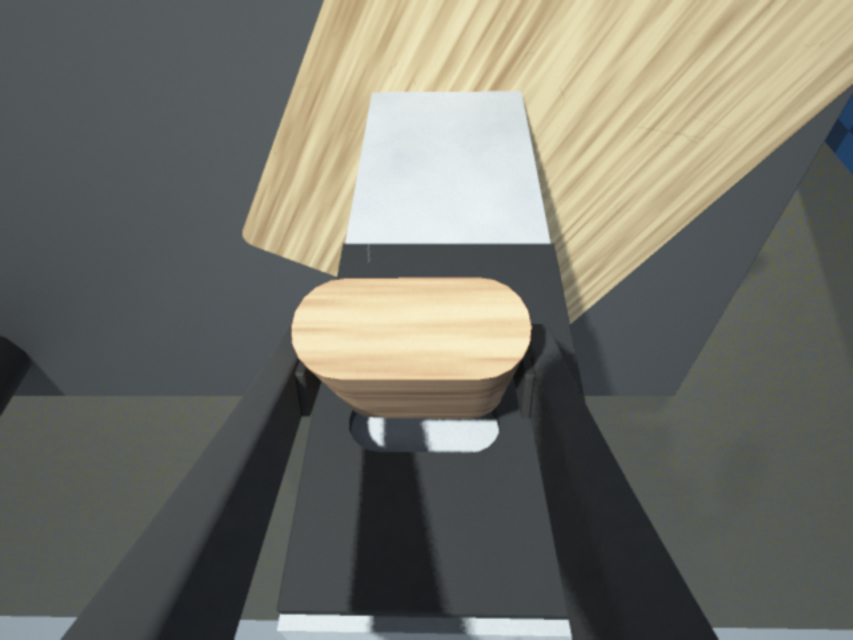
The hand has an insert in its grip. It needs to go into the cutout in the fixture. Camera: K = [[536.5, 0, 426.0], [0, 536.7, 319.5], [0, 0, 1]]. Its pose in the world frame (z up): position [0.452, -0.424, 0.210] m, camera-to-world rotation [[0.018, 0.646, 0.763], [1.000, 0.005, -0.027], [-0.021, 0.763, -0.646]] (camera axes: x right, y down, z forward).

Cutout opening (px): (424, 421)
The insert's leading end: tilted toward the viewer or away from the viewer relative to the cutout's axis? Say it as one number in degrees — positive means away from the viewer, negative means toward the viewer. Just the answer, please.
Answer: 22
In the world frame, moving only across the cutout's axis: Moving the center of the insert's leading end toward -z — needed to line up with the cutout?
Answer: No
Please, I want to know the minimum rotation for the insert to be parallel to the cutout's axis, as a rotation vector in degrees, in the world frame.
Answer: [0, -22, -1]
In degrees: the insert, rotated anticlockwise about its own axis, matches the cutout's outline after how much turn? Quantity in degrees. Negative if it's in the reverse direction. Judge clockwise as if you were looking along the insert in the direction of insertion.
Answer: 0
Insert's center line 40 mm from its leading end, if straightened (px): (417, 247)
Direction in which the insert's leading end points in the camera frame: [0.04, 0.32, 0.95]
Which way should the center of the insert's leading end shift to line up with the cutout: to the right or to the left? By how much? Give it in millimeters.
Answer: 0 mm
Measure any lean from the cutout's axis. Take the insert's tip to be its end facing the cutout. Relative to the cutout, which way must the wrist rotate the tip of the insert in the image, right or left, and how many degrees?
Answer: Left, 2 degrees
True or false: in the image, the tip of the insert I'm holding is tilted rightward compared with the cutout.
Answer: True
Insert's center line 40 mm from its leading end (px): (410, 327)
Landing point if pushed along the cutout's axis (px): (424, 417)
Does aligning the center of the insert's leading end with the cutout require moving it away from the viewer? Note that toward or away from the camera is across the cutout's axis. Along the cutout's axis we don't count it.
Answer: No
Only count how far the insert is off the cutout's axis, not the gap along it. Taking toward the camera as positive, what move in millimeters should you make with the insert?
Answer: 1 mm
